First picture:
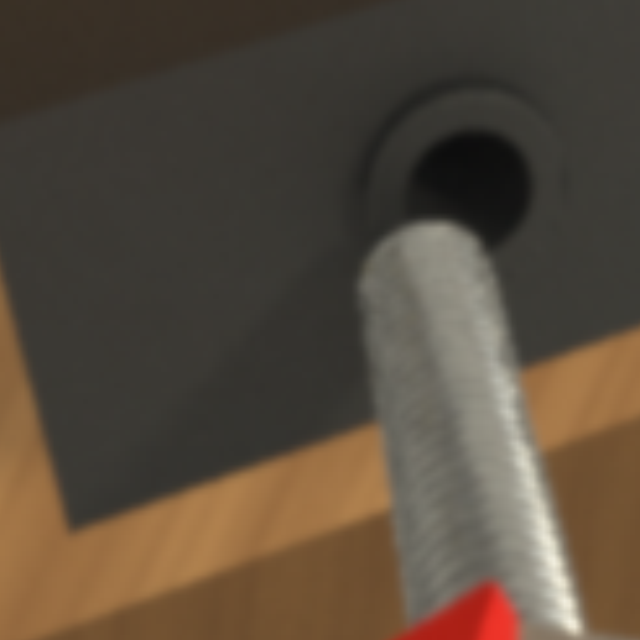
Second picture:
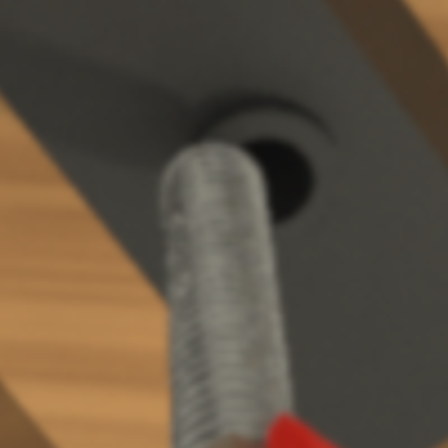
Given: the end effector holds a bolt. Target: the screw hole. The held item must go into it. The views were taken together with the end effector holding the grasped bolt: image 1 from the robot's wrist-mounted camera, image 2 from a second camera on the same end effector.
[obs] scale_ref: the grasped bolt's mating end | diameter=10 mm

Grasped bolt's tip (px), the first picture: (425, 282)
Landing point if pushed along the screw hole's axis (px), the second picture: (209, 164)
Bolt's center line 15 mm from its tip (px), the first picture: (451, 409)
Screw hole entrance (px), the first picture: (469, 193)
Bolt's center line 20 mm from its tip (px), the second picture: (223, 319)
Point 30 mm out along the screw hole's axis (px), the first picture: (558, 427)
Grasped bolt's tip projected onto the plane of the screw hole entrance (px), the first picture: (417, 256)
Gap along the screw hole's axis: 3.7 mm
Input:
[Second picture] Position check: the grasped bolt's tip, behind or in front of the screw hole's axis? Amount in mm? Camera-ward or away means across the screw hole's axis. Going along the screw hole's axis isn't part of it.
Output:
3.1 mm in front
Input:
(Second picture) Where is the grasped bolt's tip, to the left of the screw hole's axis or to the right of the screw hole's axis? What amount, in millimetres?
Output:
5.2 mm left
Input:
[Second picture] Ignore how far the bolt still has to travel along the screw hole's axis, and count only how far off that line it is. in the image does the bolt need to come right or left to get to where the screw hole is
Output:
right
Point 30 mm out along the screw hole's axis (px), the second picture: (311, 395)
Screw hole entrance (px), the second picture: (265, 182)
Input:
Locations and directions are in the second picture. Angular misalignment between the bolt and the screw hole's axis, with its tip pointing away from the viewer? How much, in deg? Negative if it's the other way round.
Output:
2
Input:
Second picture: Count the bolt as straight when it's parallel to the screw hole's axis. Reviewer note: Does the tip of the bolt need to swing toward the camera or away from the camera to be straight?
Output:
The tip needs to swing 2° toward the camera.
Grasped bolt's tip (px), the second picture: (212, 186)
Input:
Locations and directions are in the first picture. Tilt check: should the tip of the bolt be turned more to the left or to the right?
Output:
left
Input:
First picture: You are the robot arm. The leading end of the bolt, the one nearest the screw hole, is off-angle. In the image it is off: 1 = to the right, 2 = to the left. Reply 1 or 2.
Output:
1
